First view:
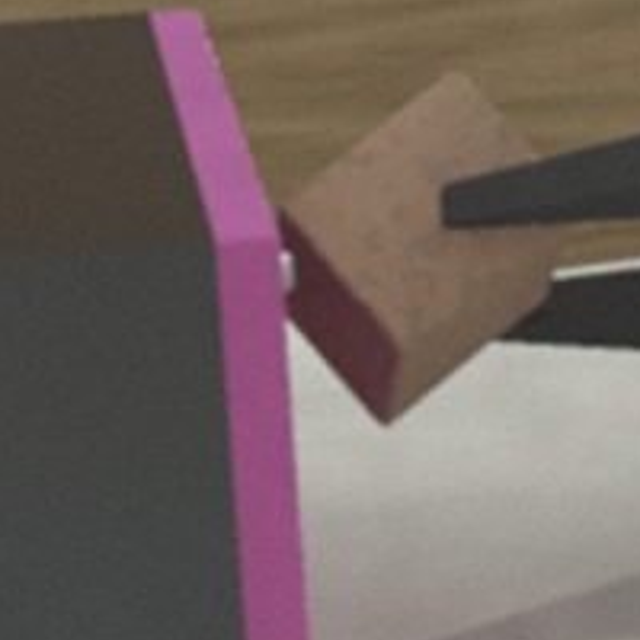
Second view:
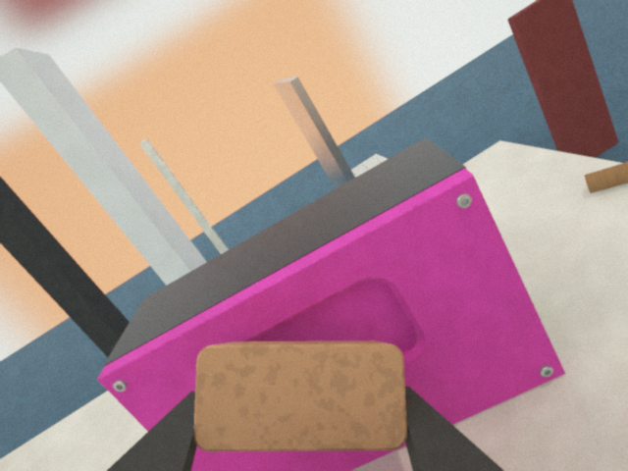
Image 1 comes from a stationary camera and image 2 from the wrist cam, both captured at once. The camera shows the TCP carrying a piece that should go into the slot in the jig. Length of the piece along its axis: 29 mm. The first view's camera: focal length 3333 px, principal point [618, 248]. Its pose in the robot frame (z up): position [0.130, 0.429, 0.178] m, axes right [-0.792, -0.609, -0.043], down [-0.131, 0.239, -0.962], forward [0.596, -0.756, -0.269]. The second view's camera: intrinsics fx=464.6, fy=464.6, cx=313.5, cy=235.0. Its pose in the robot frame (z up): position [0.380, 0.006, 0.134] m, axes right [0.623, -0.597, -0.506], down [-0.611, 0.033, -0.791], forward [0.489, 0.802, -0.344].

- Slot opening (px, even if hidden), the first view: [249, 324]
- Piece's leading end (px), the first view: [333, 324]
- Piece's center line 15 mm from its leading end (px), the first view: [420, 254]
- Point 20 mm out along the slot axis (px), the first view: [398, 310]
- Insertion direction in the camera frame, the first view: [-0.98, 0.09, -0.17]
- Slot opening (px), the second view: [325, 353]
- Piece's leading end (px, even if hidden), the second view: [303, 382]
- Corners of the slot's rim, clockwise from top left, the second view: [223, 358], [382, 275], [426, 348], [275, 421]
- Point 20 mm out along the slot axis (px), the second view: [329, 396]
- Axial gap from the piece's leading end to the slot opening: 10.5 mm
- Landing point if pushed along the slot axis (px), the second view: [302, 361]
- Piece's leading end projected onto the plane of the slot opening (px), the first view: [253, 332]

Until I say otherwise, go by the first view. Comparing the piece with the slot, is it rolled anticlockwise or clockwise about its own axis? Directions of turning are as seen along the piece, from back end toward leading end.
Clockwise

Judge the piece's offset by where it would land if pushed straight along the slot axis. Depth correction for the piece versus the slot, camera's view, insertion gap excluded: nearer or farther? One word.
farther

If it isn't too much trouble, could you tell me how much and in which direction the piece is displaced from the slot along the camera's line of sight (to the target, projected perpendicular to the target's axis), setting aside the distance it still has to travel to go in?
7.8 mm toward the camera

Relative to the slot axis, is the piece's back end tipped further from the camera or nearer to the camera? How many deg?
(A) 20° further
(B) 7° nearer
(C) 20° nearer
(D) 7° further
D

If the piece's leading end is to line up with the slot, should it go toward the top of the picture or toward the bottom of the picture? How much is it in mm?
Up, 1.1 mm

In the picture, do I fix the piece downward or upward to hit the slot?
Fix it upward in the picture.

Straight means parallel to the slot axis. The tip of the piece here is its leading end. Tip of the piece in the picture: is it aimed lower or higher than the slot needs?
lower

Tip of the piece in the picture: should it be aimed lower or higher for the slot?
higher
